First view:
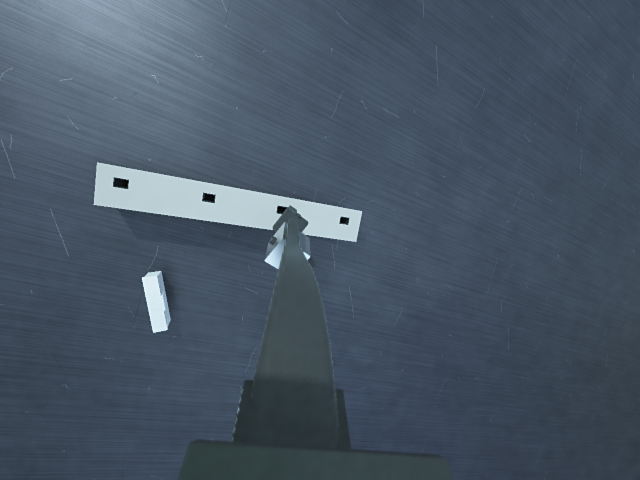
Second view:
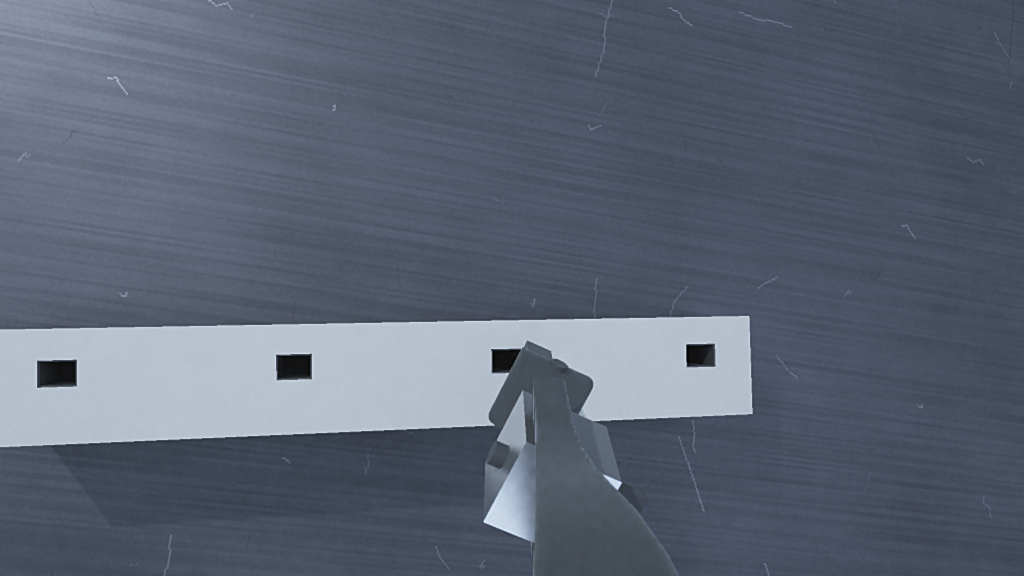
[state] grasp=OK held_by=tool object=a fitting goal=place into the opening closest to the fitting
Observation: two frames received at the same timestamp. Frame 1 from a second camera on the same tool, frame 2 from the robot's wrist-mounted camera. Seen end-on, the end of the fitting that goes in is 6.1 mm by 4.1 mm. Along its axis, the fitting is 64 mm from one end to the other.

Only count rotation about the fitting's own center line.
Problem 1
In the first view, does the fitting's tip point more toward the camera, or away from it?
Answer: away

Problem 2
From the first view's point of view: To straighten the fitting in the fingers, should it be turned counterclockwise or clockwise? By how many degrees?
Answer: 26° counterclockwise

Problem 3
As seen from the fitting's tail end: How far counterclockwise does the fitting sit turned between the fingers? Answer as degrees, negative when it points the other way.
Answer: -26

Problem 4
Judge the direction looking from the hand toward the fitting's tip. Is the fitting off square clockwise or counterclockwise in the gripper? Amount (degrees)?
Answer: 26° clockwise
